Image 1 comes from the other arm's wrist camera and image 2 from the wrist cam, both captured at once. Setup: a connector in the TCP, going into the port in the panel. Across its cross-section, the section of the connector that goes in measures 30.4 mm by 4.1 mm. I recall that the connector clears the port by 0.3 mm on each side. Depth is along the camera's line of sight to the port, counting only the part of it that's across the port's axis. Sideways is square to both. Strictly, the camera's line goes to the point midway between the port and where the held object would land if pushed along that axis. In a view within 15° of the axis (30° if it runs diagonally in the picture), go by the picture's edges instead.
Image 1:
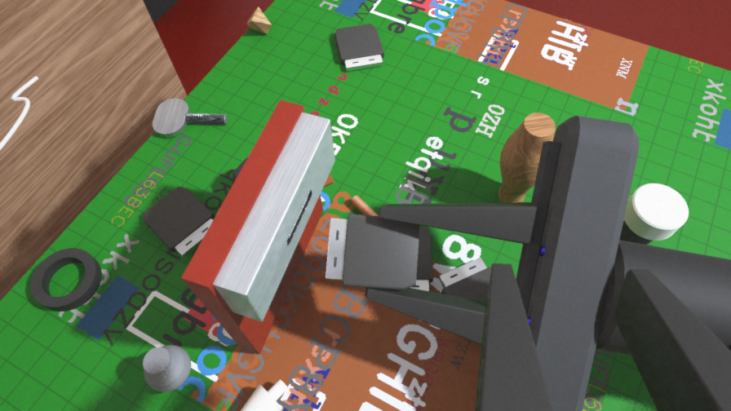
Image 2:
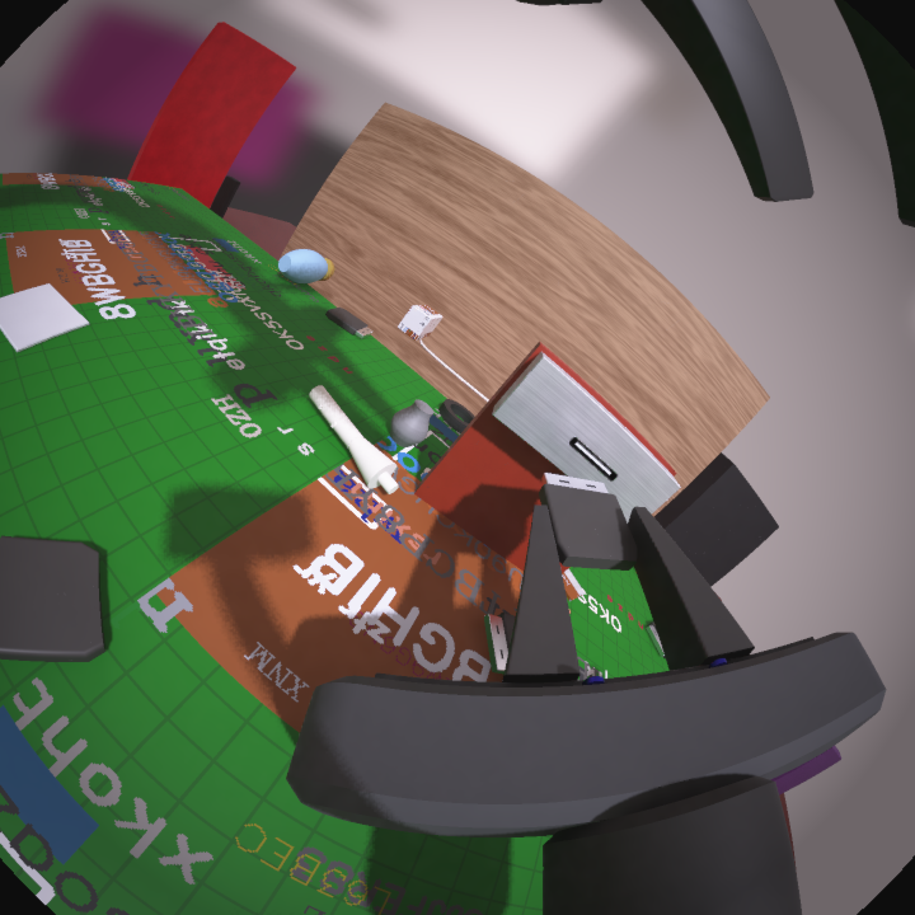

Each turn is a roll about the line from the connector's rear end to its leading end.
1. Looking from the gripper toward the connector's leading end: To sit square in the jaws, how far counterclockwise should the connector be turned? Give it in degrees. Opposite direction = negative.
13

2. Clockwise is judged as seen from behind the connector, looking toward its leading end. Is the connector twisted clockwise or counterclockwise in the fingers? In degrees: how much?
13 deg clockwise

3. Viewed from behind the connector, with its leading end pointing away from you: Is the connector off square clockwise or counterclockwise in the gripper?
clockwise

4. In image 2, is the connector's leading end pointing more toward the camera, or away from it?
away
